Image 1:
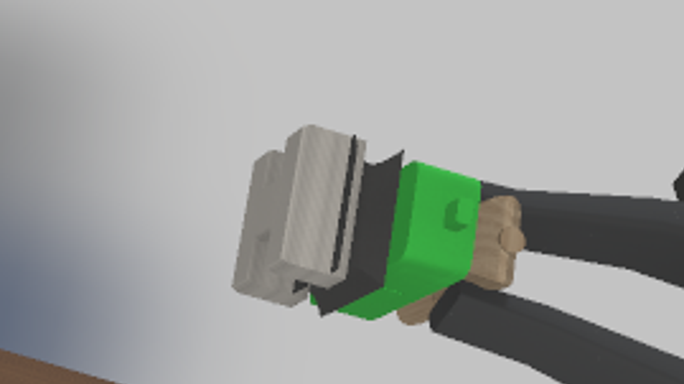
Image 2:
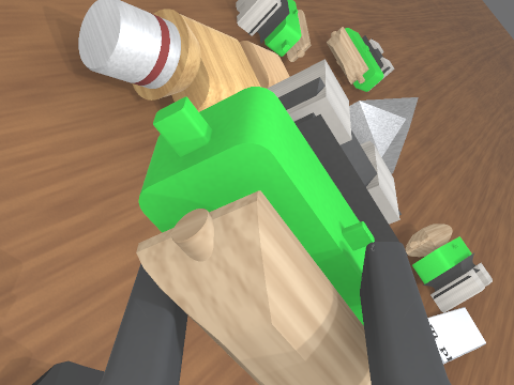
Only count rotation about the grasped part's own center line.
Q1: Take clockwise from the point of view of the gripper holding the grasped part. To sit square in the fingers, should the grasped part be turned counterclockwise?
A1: No
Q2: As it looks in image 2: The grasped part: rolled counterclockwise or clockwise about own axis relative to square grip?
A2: Counterclockwise
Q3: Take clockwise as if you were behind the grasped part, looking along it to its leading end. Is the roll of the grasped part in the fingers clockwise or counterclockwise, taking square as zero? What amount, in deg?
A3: Counterclockwise, 31°
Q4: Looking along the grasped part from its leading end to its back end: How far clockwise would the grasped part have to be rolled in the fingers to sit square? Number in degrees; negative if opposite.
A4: -31
